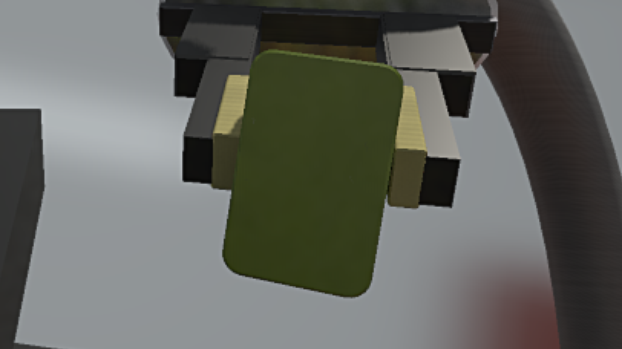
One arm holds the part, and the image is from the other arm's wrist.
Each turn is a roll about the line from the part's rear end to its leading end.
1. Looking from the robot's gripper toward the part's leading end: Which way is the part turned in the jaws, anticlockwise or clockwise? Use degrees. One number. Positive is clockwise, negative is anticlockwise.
-4
